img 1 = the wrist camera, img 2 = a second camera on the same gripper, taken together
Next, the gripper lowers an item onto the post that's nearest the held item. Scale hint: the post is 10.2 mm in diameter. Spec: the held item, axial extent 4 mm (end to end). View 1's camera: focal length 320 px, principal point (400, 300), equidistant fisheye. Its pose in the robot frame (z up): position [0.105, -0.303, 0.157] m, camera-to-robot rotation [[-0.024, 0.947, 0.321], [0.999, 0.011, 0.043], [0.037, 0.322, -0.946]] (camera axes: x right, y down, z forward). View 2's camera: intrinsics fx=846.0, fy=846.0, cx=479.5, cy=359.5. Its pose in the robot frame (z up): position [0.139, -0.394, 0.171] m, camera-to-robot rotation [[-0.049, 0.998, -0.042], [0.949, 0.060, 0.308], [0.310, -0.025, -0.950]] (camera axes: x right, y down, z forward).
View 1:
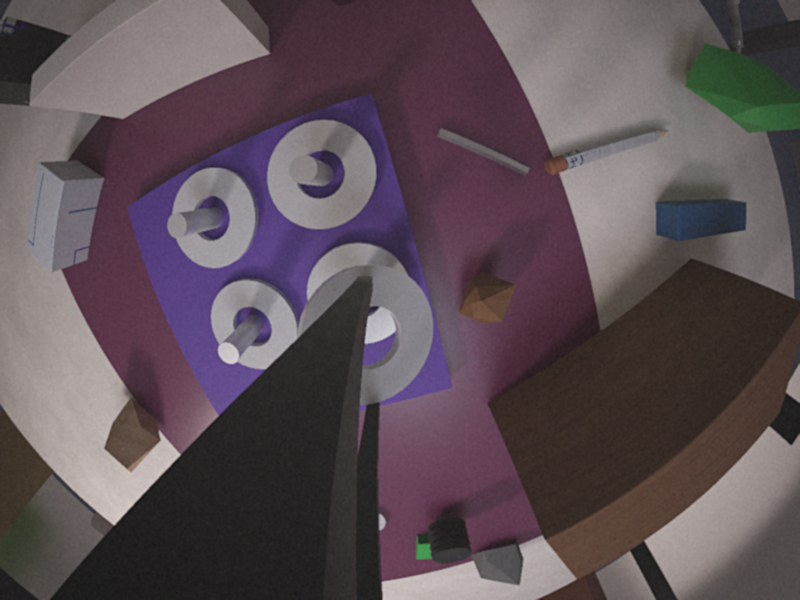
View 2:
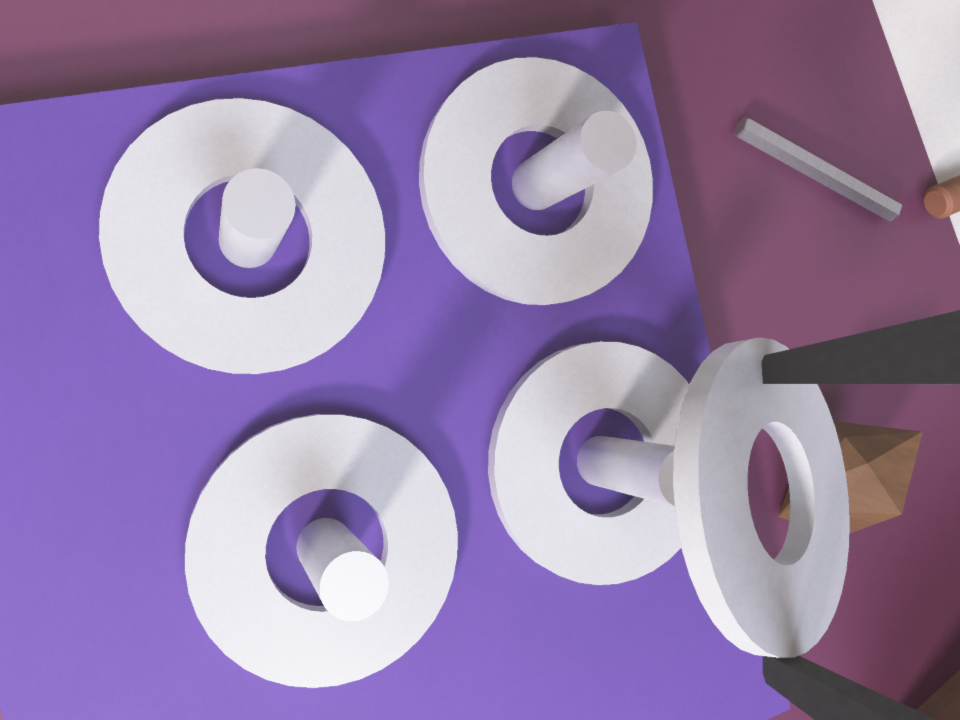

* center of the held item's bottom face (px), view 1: (367, 335)
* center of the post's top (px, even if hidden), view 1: (352, 319)
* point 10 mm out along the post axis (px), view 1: (349, 330)
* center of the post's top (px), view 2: (685, 477)
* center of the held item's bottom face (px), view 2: (757, 493)
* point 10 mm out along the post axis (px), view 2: (719, 484)
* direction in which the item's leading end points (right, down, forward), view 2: [-0.70, 0.14, 0.70]
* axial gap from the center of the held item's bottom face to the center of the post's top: 11.3 mm
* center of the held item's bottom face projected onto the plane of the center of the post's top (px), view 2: (716, 485)
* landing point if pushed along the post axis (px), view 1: (369, 322)
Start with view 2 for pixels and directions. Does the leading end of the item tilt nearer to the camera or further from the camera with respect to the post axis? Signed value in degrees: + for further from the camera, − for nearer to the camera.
-25
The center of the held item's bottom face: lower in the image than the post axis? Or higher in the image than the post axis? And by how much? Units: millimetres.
0.2 mm lower
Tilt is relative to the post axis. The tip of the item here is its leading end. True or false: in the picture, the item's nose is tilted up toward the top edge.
False
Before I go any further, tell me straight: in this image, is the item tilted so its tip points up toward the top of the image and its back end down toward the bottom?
No
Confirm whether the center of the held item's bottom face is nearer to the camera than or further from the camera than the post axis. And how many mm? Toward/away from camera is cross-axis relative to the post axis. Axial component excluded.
6.3 mm further
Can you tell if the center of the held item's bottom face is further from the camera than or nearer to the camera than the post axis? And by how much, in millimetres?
6.3 mm further
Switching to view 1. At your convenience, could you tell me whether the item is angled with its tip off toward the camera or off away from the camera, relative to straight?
Away
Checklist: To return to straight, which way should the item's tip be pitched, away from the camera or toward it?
The tip should be pitched 15° toward the camera.
